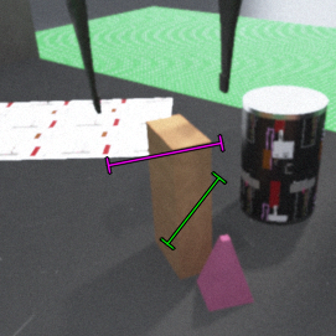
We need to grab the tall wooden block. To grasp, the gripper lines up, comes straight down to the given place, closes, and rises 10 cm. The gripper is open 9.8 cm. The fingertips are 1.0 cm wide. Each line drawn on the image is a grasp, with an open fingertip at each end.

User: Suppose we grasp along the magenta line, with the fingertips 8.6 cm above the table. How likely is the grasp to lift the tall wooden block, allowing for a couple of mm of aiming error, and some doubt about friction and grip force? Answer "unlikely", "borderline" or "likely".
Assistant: likely
